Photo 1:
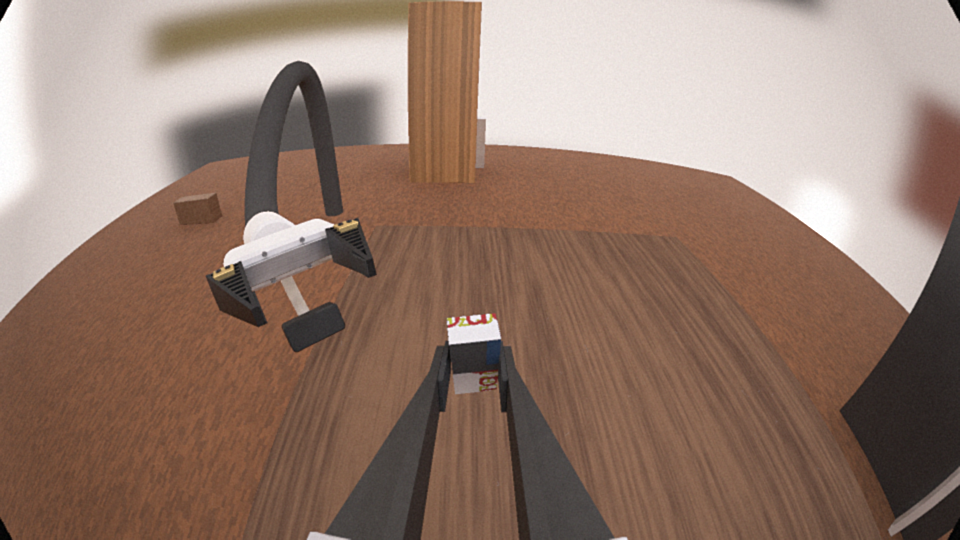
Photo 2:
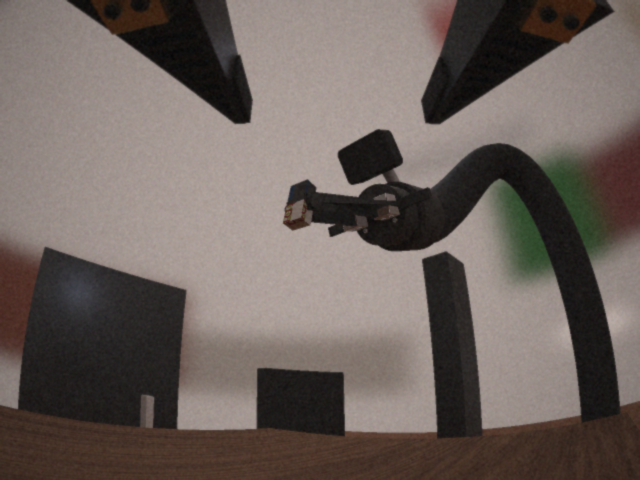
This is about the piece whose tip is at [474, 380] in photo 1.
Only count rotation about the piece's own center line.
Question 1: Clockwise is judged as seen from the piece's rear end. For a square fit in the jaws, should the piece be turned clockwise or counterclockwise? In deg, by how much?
8° clockwise
